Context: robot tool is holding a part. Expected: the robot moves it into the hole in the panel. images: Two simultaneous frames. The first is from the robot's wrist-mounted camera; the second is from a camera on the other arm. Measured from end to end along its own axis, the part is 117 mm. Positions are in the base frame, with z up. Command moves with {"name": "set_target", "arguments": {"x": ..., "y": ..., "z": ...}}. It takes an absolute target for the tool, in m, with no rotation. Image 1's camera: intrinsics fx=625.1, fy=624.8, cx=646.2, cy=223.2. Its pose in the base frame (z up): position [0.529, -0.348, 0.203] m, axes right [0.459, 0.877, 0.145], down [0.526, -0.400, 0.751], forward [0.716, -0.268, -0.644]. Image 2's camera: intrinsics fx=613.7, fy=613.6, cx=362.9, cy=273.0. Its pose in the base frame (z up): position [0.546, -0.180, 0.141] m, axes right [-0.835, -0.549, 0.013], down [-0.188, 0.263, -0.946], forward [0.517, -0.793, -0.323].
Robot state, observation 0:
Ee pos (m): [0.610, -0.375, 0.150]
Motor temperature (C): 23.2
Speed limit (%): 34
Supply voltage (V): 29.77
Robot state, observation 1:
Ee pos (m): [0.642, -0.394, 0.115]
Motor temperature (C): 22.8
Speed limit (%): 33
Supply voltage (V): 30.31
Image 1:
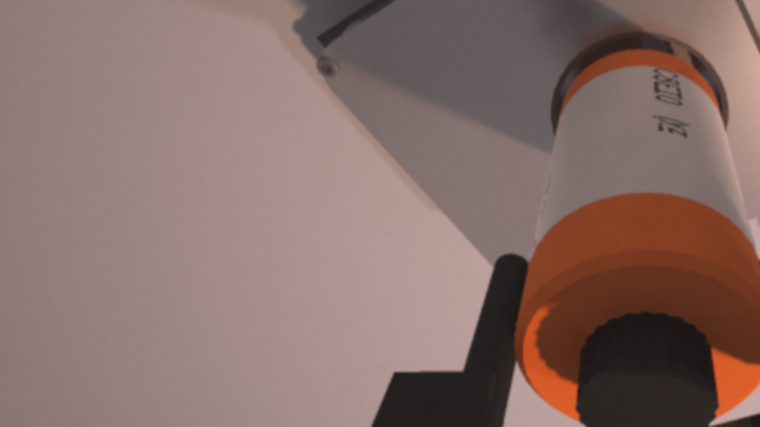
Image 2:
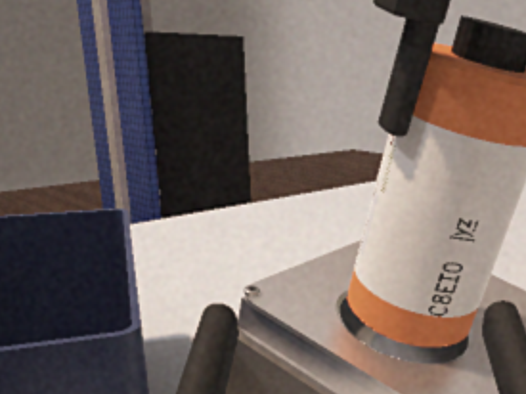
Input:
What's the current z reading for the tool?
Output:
0.115
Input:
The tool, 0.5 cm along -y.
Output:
{"name": "set_target", "arguments": {"x": 0.642, "y": -0.399, "z": 0.115}}
